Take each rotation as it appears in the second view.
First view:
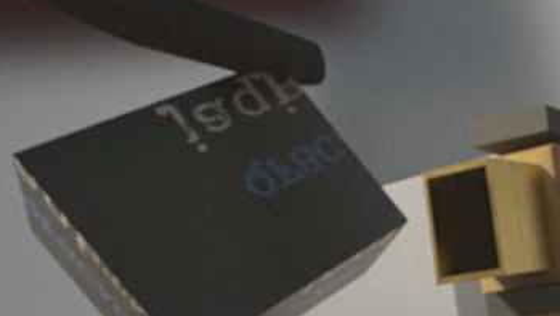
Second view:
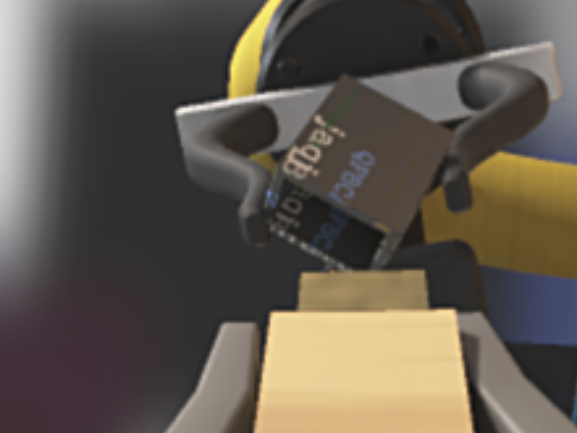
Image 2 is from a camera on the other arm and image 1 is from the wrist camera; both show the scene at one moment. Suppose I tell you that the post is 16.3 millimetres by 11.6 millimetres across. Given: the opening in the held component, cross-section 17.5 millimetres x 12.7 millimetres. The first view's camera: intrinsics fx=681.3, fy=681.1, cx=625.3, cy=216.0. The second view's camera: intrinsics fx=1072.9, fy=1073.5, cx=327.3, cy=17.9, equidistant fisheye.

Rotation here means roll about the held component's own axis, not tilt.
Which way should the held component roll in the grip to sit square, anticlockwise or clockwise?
Anticlockwise
